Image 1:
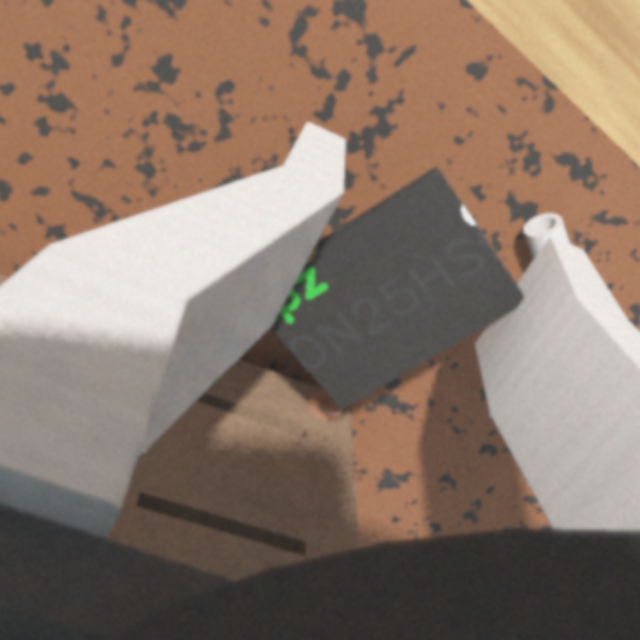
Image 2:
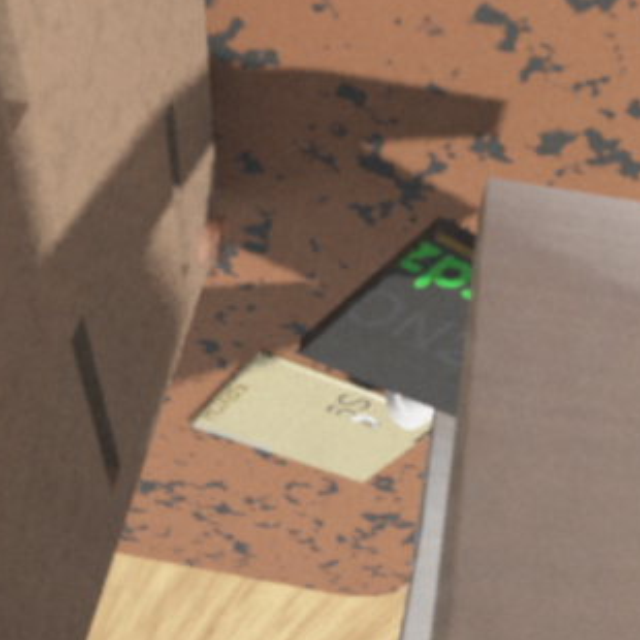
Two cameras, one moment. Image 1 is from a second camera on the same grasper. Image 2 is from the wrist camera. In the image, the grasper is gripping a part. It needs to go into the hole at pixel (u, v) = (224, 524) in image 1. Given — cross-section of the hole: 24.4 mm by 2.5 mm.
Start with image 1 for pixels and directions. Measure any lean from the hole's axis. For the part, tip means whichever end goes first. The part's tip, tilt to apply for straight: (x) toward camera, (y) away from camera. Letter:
y
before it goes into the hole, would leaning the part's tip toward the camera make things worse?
yes
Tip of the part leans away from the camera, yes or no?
No
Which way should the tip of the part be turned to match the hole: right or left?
Right
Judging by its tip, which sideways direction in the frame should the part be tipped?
Right
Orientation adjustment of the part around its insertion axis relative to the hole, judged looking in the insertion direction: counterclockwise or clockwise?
counterclockwise
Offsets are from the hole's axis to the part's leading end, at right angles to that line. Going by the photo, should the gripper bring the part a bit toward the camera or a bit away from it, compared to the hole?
A bit toward the camera, 16.3 mm.
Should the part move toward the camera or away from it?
toward
